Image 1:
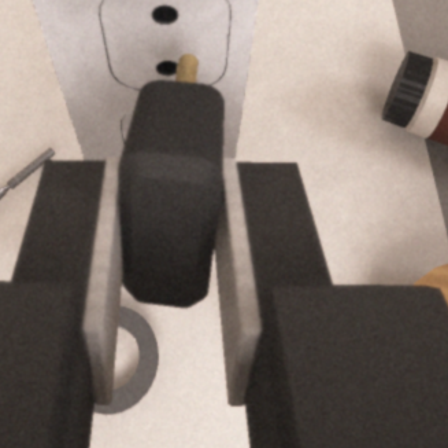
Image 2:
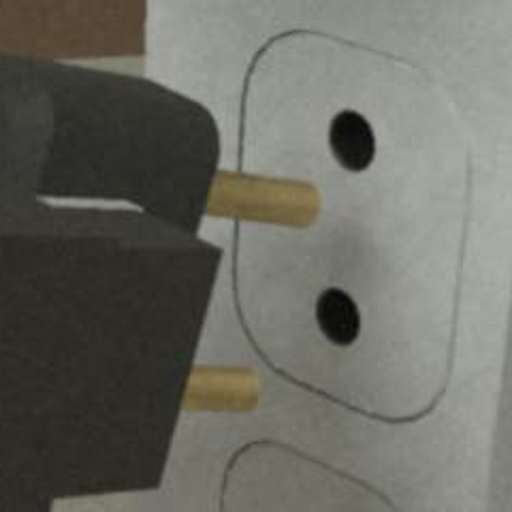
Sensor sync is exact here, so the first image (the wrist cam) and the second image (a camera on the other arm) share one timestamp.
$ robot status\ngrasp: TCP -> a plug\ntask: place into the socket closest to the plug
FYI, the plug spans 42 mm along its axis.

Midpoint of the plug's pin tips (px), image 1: (186, 96)
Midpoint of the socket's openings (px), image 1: (166, 43)
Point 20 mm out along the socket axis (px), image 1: (165, 109)
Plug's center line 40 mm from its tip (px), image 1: (166, 239)
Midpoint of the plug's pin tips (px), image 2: (277, 299)
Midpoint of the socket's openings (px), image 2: (344, 230)
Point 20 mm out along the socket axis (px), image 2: (207, 280)
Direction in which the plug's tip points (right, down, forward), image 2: [0.72, -0.04, 0.70]
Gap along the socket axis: 15.0 mm
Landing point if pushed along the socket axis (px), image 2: (378, 261)
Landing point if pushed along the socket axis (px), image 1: (185, 48)

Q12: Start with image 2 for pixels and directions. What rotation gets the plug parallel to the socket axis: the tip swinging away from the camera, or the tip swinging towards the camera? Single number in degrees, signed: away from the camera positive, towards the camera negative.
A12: -5

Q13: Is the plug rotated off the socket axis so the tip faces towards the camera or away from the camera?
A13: Away

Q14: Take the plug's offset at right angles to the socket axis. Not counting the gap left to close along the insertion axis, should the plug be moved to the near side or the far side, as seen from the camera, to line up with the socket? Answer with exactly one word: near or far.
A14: far

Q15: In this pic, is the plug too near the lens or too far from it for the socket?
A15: Too near

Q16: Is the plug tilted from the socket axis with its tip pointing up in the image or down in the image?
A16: Down

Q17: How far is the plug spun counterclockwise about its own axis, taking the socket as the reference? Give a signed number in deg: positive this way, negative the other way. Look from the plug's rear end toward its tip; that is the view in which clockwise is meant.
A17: -2

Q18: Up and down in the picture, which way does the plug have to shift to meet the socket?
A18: Up
